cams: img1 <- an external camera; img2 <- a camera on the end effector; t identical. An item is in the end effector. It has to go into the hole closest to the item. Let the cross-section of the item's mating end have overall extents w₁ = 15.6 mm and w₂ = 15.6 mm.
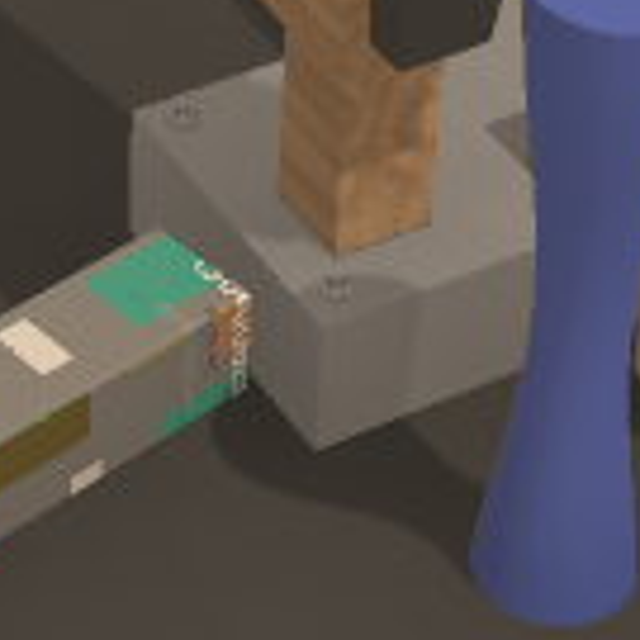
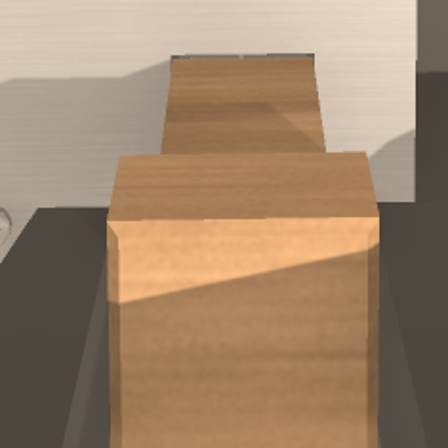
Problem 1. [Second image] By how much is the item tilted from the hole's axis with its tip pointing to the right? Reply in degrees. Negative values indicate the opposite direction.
0.0

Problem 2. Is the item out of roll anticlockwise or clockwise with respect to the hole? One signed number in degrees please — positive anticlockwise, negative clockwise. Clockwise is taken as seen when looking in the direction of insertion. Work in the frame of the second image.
0.0
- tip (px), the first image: (353, 207)
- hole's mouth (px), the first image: (354, 207)
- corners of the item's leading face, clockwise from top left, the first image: (277, 193), (371, 159), (429, 222), (335, 257)
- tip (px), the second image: (243, 124)
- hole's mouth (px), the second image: (243, 123)
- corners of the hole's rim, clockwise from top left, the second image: (170, 54), (314, 53), (314, 189), (172, 192)
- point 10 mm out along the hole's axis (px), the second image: (243, 158)
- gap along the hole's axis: 0 mm
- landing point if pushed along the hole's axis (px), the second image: (243, 124)
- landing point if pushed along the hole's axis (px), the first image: (353, 208)
